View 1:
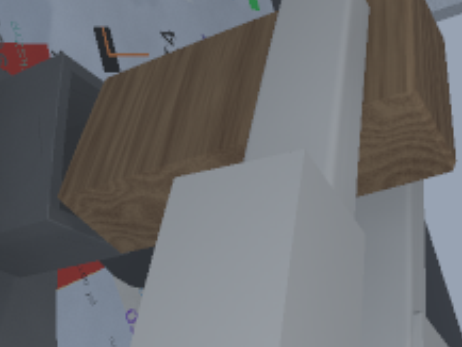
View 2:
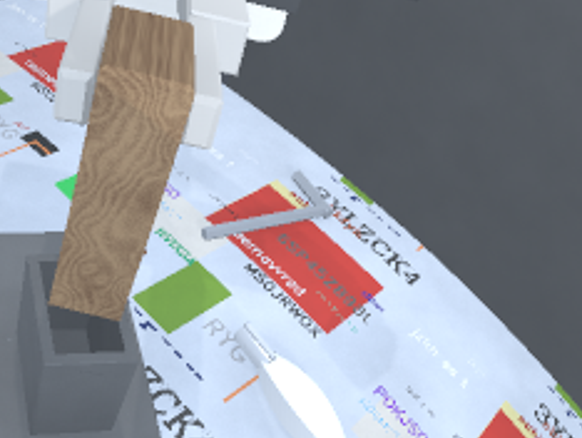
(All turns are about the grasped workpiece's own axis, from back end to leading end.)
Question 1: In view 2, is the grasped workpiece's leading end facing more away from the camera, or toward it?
Away
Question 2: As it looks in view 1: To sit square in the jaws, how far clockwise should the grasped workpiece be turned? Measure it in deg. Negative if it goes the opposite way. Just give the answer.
0
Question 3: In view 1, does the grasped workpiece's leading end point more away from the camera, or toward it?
Away
